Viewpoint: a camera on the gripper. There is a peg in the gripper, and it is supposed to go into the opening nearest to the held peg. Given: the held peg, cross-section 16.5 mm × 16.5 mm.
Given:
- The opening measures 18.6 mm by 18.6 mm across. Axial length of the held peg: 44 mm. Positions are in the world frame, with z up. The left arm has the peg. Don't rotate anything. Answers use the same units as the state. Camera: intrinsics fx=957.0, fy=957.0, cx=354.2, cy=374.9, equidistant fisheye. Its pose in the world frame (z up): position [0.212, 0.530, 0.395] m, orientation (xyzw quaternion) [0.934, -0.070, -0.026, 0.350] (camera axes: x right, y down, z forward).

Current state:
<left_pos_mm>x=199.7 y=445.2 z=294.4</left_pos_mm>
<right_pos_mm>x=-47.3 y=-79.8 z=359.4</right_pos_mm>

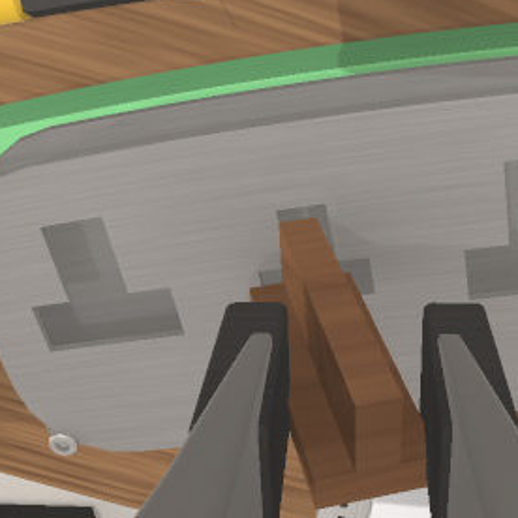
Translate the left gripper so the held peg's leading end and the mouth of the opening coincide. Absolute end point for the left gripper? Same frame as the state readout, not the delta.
x=201.1 y=443.7 z=289.7
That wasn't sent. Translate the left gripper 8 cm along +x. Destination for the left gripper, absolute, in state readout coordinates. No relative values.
x=279.7 y=445.2 z=294.4
